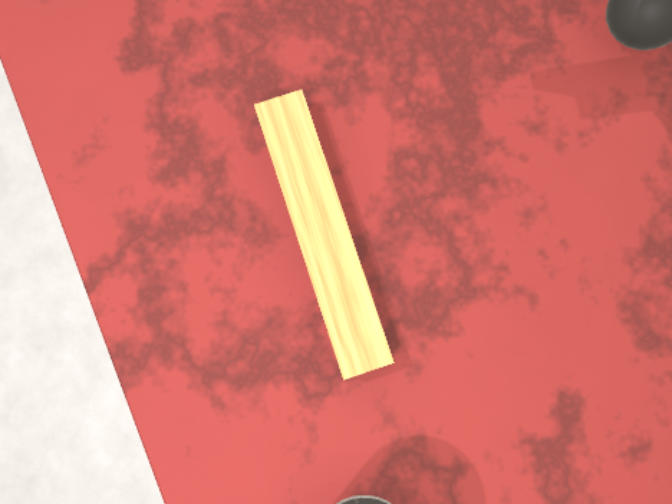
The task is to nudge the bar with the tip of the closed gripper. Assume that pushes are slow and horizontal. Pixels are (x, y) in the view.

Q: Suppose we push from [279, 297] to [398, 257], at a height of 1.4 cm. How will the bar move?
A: It slides, and turns counterclockwise by about 35° (seen from above).

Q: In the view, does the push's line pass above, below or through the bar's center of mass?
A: Below it

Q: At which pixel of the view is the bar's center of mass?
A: [322, 232]

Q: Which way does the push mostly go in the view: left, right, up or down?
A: right
